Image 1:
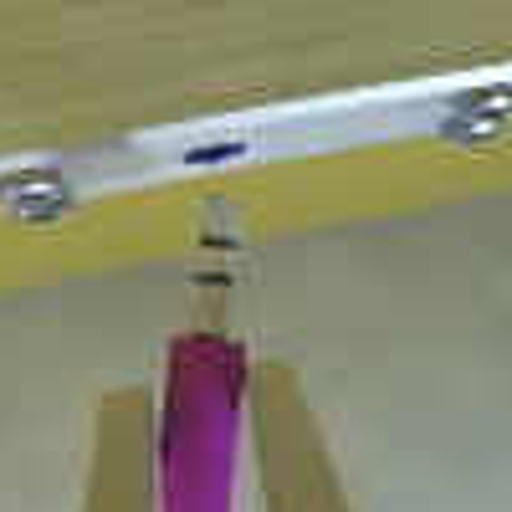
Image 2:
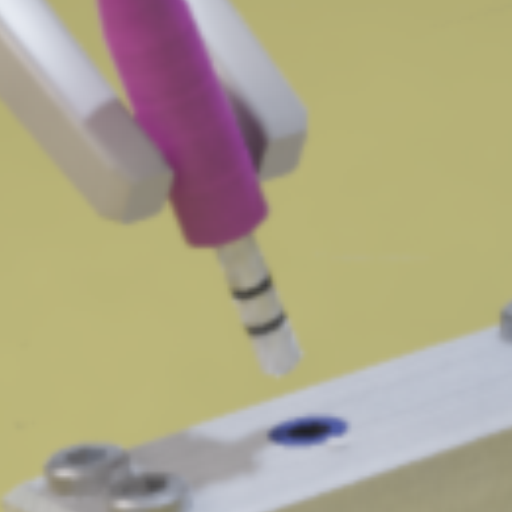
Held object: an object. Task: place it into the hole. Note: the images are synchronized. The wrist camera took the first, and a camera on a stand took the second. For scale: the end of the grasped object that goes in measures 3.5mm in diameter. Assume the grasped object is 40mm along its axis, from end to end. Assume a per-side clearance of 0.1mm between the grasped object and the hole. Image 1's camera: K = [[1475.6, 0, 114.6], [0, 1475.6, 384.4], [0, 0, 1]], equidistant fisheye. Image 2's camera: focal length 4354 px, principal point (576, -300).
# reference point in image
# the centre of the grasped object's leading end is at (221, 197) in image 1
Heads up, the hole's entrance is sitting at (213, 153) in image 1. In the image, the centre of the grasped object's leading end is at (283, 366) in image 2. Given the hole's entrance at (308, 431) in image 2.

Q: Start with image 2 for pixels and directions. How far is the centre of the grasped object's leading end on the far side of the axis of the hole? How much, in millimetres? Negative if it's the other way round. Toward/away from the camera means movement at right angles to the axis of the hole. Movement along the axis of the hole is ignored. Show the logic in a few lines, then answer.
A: Image 2: tip at (283, 366), hole at (308, 431)
Image 1: tip at (221, 197), hole at (213, 153)
Let g be the gap along the axis, d the offset away from image 2's camera, and s the offset to the right in image 2
s ≈ -1.5 mm
In image 2 it looks 5.5 mm out along the axis: 0.94 g + 0.35 d = 5.5
In image 1 it looks 4.3 mm out along the axis: 0.97 g - 0.2 d + 0.12 s = 4.3
Solving: g = 5.1 mm, d = 2.1 mm
Answer: 2.1

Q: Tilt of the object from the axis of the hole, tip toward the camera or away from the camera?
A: away

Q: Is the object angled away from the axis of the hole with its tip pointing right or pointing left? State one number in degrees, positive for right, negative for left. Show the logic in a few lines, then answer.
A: Tip at (283, 366)
30 mm back along its center line: (160, 55)
If it were straight, that would be at (244, 16)
The difference has a component of 87.5 px left
At about 12.47 px/mm, that's 87.5 / 12.47 = 7.0 mm
Its tail end leans asin(7.0 / 30) = 13° that way, so its tip points right
Answer: 13
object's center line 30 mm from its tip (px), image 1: (192, 509)
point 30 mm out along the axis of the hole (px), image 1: (271, 453)
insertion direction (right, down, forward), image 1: [-0.18, -0.98, 0.09]
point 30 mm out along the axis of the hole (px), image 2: (269, 81)
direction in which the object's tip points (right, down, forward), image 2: [0.31, 0.88, 0.35]
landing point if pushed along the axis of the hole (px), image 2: (289, 424)
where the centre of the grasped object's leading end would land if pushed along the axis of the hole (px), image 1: (211, 147)
